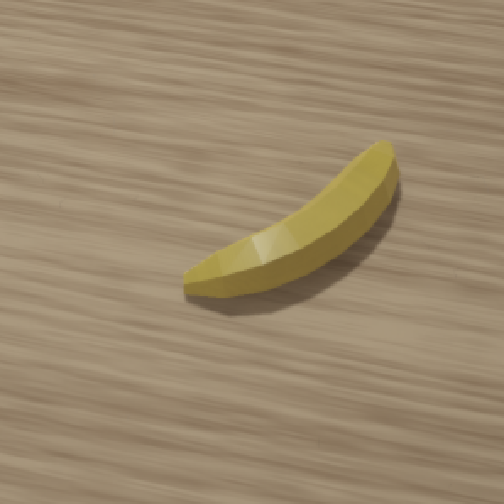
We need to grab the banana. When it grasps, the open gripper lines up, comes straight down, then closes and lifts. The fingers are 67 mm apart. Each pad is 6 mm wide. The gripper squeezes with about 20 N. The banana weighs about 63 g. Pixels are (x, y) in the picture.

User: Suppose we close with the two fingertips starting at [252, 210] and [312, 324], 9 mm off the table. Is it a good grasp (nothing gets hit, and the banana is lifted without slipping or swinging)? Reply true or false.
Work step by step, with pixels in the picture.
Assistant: Way in: clear.
The fingers overlap it by 18 mm from their tips.
Width at the pads: 31 mm
Once gripped, the pads press on it about 5° from head-on.
Weight: about 63 g
Center of mass: [312, 226], 24 mm horizontally from the middle of where it's gripped
The pads can hold that.
Answer: true
